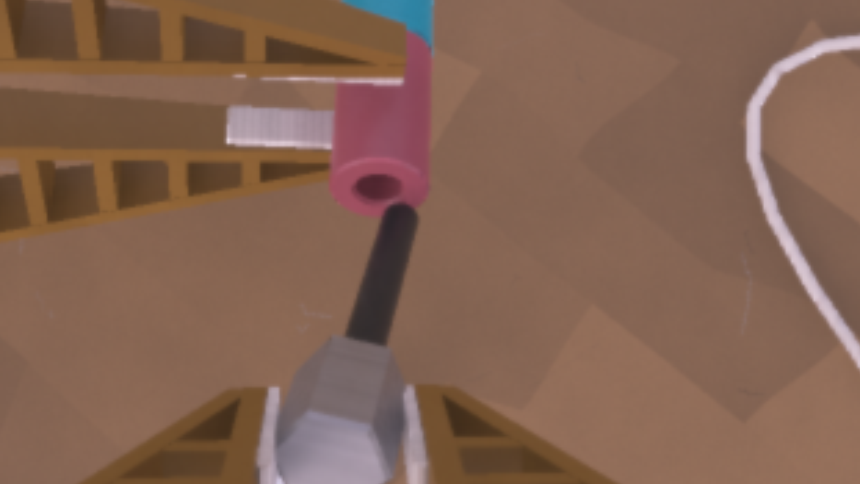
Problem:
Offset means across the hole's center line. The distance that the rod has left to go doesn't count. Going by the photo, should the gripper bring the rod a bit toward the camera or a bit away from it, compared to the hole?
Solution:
A bit toward the camera, 3.9 mm.
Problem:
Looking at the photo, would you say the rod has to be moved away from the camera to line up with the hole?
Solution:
No
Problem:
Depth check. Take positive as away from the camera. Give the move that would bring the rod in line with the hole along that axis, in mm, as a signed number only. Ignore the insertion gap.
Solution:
-3.9
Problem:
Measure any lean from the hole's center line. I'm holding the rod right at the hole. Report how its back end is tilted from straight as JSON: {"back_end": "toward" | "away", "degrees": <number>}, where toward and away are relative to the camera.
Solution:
{"back_end": "toward", "degrees": 30.1}
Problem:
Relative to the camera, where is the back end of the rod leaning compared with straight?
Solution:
Toward the camera
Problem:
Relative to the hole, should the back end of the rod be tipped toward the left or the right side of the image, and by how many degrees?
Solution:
Toward the right side, 6.4 degrees
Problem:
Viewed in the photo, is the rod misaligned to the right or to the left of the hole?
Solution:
Right
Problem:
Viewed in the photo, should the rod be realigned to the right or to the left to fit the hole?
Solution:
Left
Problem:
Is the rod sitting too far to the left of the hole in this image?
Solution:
No
